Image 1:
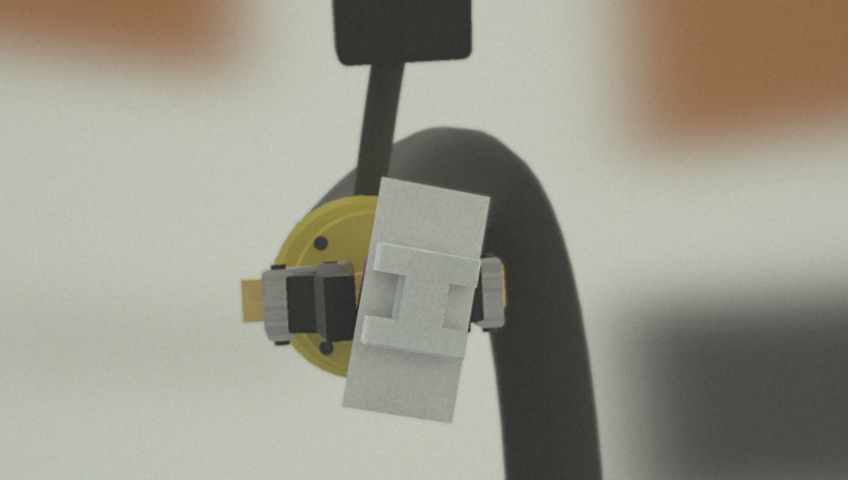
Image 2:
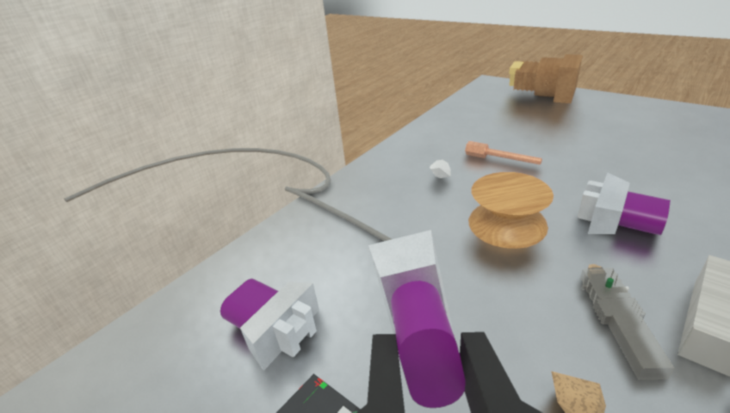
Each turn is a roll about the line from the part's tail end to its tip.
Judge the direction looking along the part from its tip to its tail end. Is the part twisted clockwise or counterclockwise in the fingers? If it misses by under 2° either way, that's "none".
Clockwise
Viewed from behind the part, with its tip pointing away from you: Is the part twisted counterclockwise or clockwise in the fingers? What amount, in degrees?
13° counterclockwise
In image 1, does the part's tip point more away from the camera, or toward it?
Toward
